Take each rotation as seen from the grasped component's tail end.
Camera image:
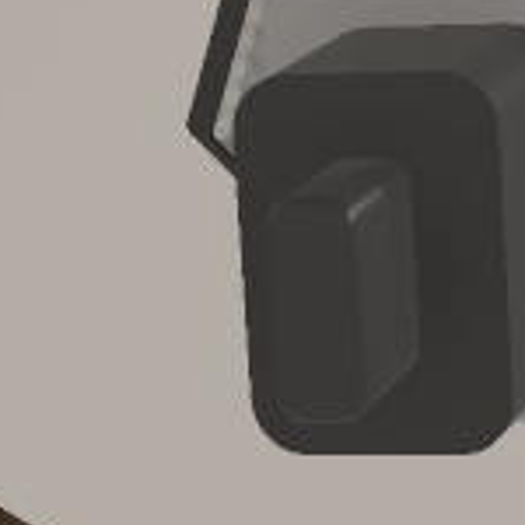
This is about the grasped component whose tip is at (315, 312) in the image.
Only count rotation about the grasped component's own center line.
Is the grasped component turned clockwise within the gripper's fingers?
yes
